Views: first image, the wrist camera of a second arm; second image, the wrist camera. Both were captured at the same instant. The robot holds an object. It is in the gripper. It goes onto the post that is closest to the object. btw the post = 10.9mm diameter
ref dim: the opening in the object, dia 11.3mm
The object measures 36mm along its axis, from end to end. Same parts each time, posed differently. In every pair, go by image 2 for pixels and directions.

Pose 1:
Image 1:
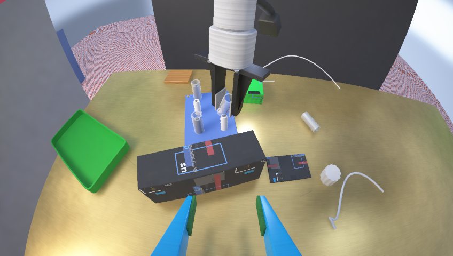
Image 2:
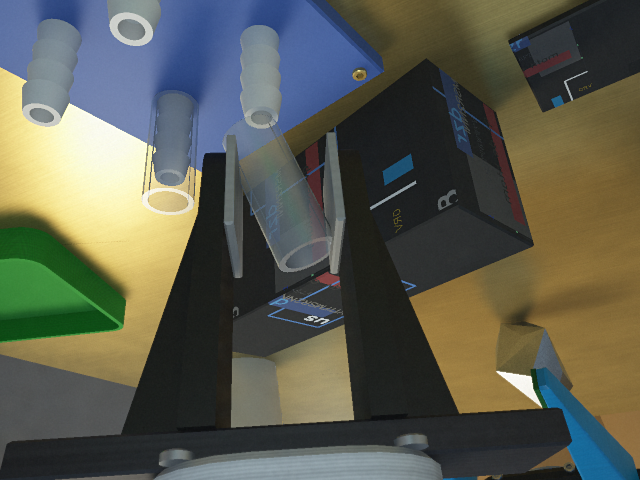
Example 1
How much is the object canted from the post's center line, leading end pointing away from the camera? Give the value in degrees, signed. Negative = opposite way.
-1

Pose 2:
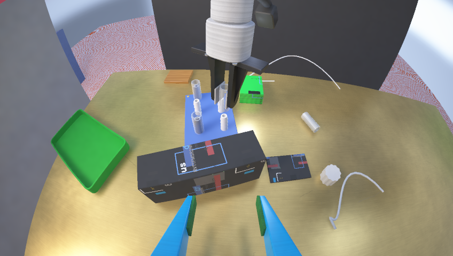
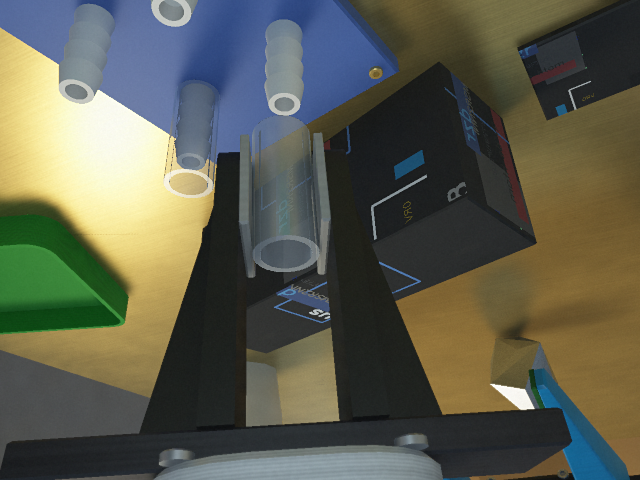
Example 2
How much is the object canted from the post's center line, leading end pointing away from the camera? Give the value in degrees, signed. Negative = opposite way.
+4
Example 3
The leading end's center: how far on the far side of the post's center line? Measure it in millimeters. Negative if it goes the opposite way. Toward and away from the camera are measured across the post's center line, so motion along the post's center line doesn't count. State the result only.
-1.7

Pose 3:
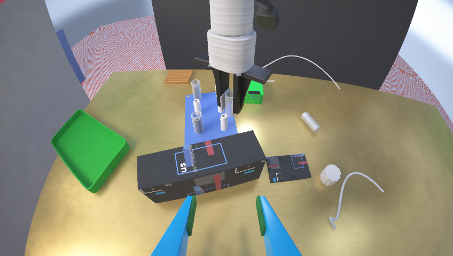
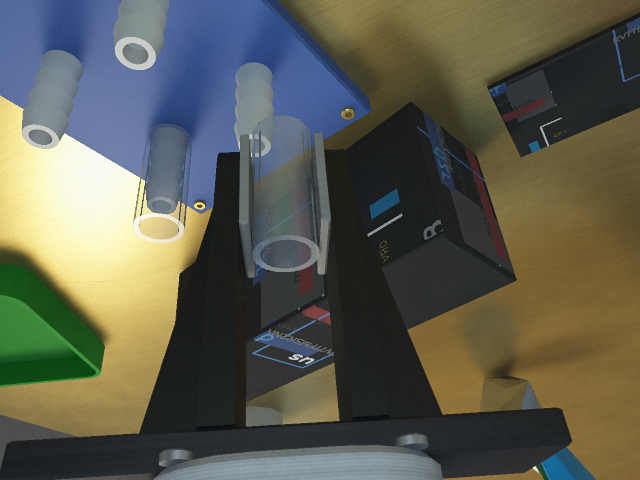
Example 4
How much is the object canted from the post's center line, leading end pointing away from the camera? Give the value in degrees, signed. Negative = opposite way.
0
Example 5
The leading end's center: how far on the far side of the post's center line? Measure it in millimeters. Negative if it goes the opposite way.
-6.2
